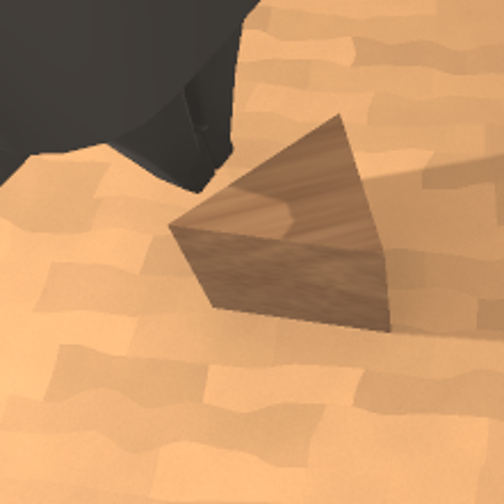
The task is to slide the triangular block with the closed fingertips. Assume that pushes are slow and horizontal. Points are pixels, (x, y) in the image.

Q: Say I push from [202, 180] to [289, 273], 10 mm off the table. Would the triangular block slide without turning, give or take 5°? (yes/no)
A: no
